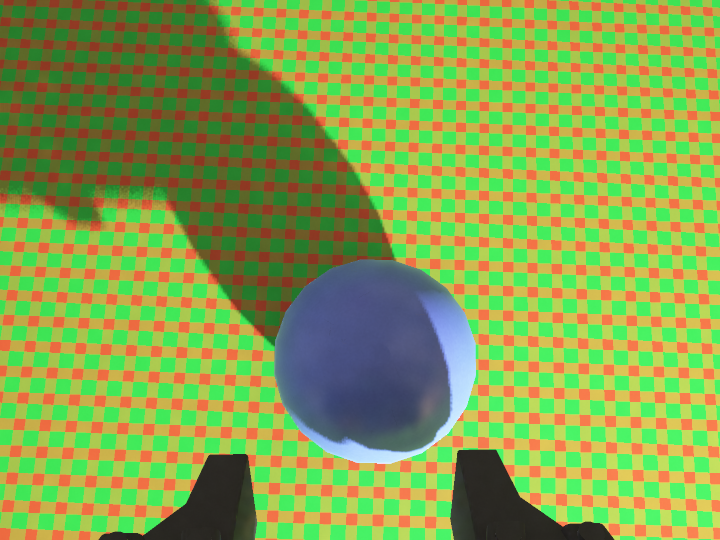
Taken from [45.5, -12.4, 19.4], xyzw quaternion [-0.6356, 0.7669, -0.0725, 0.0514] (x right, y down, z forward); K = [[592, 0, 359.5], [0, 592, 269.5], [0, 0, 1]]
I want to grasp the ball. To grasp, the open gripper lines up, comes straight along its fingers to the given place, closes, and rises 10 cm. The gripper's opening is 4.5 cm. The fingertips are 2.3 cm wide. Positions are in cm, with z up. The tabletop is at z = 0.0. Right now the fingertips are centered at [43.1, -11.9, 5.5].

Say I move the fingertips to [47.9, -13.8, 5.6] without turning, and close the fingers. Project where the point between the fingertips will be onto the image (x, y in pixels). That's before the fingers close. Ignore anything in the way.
[390, 263]

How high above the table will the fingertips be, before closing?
5.6 cm

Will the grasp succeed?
No

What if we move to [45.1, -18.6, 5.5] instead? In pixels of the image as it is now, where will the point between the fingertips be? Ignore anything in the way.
[615, 342]
